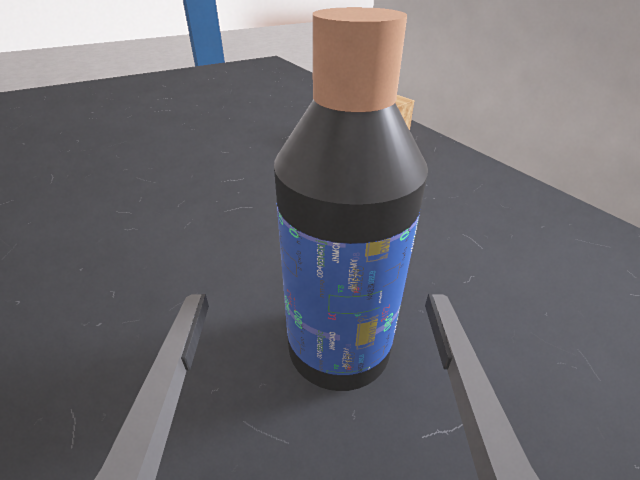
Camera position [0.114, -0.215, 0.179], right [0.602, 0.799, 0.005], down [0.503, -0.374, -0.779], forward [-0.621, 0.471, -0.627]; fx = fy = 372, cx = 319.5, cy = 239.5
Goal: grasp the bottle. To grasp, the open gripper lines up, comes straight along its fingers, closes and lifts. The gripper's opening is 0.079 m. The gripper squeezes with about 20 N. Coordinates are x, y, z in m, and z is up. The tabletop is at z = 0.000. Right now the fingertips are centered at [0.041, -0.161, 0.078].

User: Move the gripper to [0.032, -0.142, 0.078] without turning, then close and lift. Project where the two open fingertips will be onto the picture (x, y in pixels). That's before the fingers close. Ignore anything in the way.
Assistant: [242, 263] and [440, 263]

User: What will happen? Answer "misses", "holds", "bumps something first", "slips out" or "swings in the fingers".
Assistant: slips out

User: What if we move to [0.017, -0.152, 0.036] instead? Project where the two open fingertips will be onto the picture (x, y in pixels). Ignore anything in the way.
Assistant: [220, 319] and [384, 319]

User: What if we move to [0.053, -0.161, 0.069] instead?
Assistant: [225, 336] and [447, 335]

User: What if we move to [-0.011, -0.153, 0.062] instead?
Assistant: [183, 249] and [346, 249]

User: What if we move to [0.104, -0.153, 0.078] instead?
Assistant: [333, 429] and [629, 428]
